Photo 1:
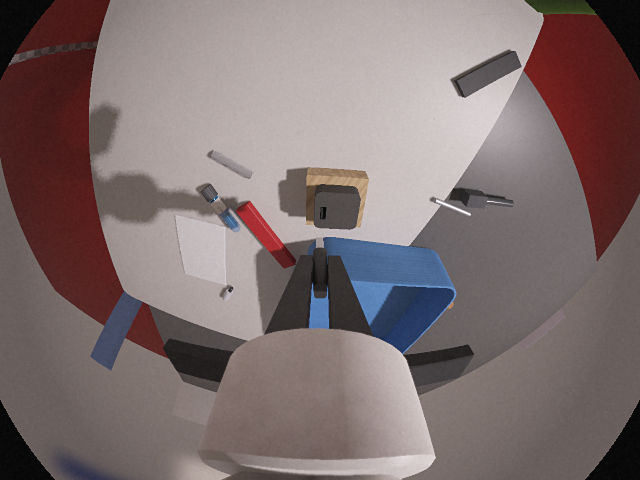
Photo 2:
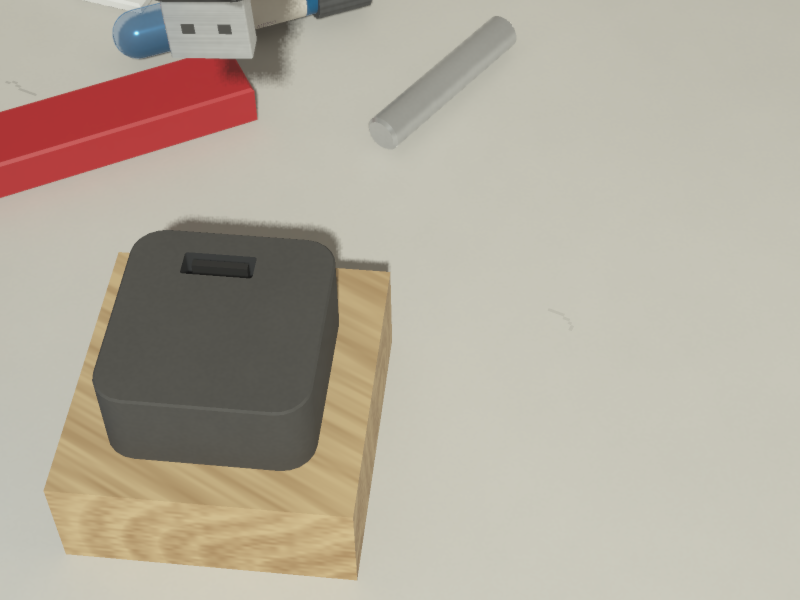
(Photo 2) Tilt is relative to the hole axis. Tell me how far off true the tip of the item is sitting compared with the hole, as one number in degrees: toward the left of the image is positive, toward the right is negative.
-2.4°
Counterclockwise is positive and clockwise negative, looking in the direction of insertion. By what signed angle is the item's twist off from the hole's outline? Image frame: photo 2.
+2.2°
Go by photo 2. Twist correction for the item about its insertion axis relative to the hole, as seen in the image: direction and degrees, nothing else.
clockwise 2.2°
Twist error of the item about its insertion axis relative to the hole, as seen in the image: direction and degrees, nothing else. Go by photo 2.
counterclockwise 2.2°
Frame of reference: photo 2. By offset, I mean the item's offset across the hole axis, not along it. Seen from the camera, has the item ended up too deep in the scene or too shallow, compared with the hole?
Too deep
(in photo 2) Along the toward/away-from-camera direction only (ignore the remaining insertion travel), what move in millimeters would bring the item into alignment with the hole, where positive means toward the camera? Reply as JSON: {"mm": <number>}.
{"mm": 1.4}
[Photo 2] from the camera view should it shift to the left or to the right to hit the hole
to the left
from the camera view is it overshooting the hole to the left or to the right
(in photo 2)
to the right
